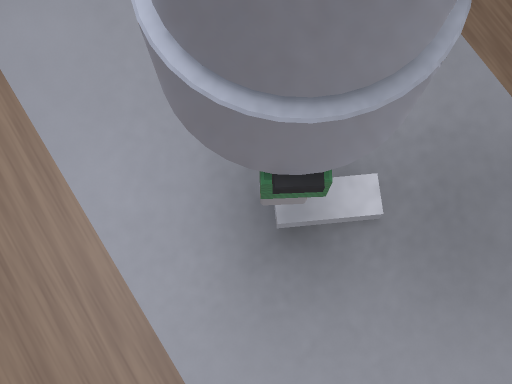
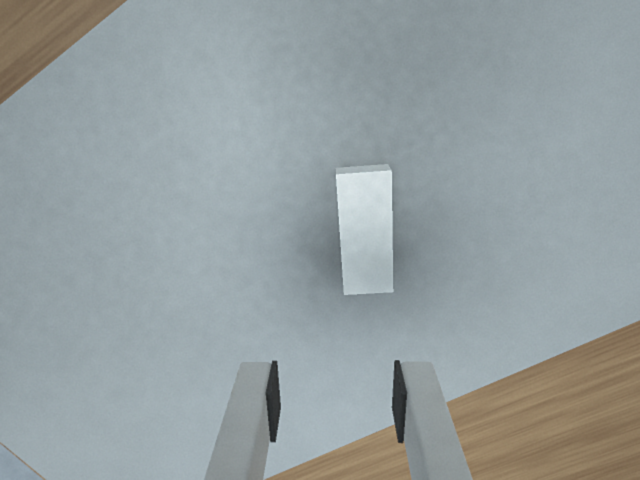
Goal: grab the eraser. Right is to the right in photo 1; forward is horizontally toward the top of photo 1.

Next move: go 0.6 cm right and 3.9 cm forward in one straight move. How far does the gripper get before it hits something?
All the way
